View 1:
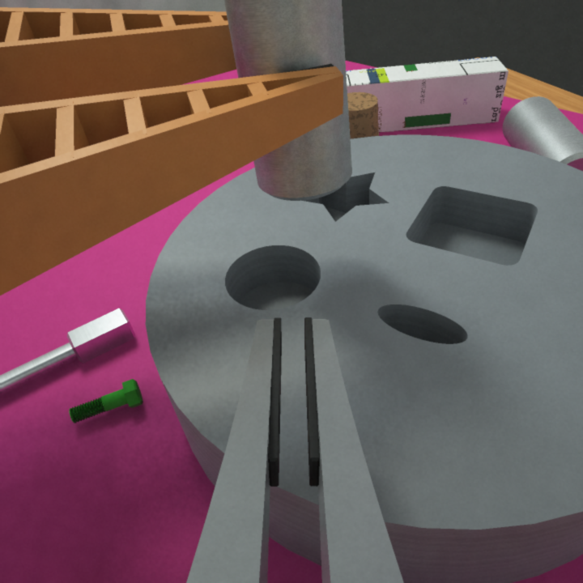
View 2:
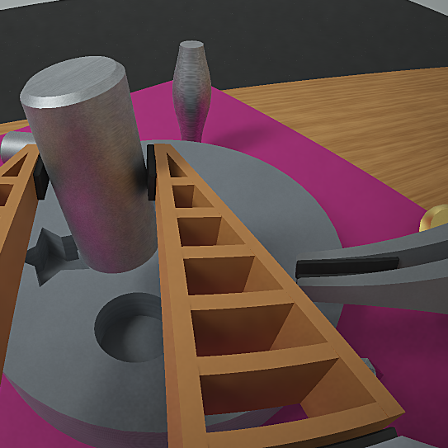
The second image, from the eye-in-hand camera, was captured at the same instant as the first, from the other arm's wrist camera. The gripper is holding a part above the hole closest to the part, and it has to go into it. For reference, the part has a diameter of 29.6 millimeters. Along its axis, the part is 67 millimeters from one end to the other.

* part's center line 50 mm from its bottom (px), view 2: [84, 127]
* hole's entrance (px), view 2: [136, 325]
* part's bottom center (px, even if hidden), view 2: [120, 245]
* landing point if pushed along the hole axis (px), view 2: [126, 295]
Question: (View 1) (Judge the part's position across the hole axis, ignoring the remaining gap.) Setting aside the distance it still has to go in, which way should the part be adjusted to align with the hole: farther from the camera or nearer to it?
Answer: Nearer
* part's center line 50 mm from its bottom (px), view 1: [283, 1]
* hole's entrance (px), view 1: [272, 275]
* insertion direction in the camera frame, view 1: [0.09, 0.73, 0.68]
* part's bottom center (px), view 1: [305, 181]
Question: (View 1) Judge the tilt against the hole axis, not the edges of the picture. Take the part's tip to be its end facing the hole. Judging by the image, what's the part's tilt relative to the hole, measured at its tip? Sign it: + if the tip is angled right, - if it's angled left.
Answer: 2°
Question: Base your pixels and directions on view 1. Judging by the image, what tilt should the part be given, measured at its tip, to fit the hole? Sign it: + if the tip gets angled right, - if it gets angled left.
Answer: -2°
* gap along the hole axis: 31 mm
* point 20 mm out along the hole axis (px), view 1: [265, 228]
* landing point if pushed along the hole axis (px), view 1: [311, 257]
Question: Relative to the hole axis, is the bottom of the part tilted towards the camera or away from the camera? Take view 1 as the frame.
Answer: towards
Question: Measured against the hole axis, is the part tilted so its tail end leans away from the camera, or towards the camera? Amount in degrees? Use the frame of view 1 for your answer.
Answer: away, 7 degrees
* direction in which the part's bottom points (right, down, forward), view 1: [0.13, 0.80, 0.59]
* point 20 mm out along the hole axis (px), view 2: [133, 296]
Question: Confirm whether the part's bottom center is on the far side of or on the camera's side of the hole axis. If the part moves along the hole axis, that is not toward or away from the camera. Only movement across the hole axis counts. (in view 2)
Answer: far side
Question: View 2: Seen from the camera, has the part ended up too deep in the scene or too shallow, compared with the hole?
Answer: Too deep
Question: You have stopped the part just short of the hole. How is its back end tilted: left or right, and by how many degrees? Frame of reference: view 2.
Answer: Left, 7°
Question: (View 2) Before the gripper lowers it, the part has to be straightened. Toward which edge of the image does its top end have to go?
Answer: Right
